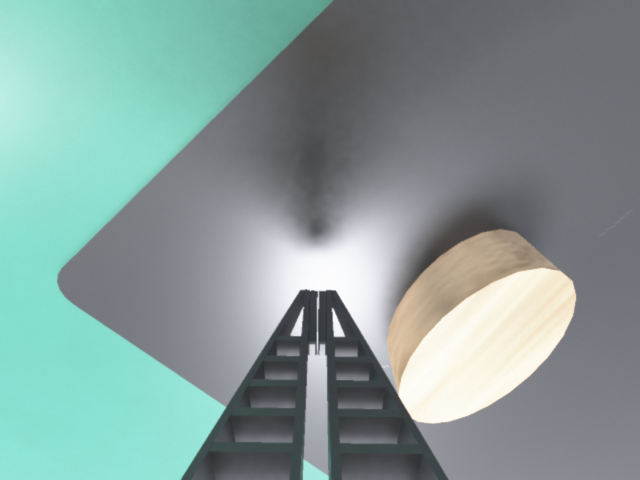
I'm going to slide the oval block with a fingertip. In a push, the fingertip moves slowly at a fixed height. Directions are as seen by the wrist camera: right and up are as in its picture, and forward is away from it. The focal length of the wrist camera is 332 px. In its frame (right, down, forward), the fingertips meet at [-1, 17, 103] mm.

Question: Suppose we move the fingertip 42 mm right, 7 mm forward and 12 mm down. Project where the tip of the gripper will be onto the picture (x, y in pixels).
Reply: [445, 329]

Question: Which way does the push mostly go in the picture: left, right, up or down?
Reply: right

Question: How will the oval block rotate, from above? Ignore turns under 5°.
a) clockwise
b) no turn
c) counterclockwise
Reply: b

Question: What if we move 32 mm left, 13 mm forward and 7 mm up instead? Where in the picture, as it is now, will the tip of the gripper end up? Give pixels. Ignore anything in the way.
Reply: [225, 268]

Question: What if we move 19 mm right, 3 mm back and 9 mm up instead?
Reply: [381, 266]

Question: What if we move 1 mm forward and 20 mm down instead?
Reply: [318, 358]
